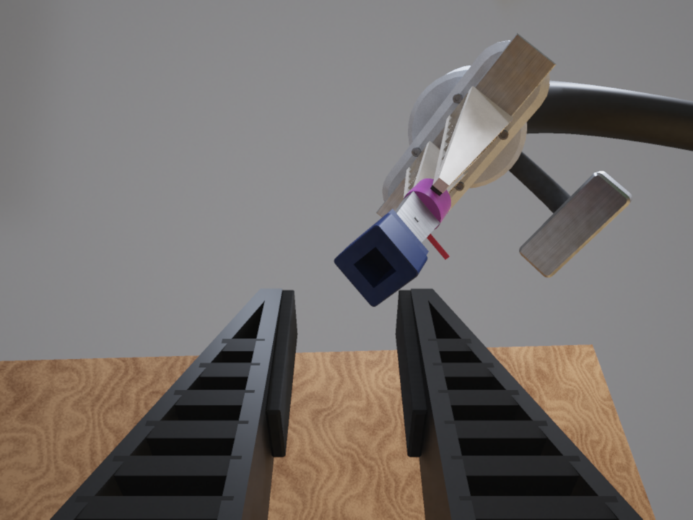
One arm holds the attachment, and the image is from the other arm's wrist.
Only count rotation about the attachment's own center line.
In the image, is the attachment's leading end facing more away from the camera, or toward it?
Toward
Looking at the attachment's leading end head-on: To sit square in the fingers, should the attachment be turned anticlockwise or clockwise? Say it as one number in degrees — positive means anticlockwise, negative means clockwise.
11
